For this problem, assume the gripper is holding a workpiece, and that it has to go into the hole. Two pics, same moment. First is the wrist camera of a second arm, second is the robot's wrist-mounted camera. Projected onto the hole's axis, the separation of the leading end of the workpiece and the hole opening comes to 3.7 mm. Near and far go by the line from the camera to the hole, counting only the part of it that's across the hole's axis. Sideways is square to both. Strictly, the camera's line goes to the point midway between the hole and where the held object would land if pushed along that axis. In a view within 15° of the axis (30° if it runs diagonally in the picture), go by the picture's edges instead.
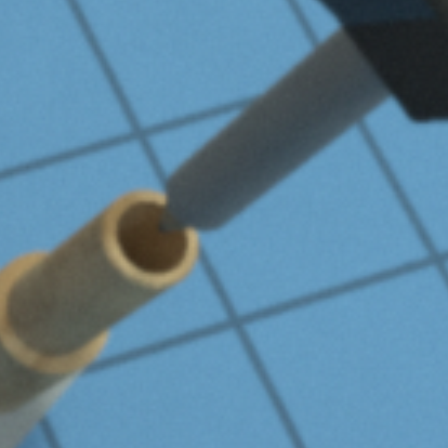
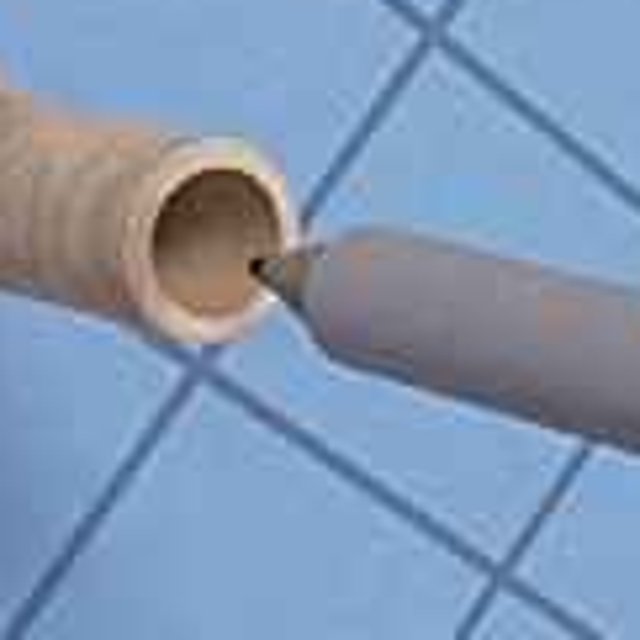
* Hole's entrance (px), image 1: (152, 237)
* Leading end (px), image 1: (161, 228)
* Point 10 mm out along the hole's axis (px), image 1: (193, 207)
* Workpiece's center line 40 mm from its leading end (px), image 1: (339, 82)
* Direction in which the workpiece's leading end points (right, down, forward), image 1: [-0.18, 0.32, 0.93]
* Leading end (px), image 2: (253, 265)
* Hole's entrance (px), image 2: (217, 243)
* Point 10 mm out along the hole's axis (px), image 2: (333, 270)
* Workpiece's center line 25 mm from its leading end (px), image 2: (556, 349)
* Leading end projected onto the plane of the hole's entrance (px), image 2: (211, 255)
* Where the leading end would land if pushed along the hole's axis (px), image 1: (146, 239)

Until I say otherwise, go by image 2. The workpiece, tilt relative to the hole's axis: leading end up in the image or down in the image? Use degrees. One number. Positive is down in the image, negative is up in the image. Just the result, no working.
-1

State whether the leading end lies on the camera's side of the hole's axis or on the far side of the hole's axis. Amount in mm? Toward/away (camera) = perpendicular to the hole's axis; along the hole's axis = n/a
Camera's side, 0.2 mm

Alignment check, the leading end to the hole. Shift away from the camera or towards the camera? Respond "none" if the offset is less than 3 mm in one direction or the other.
none

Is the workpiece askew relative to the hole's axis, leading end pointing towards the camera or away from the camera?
Away

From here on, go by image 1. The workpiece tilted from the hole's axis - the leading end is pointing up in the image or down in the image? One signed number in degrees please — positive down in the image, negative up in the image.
2
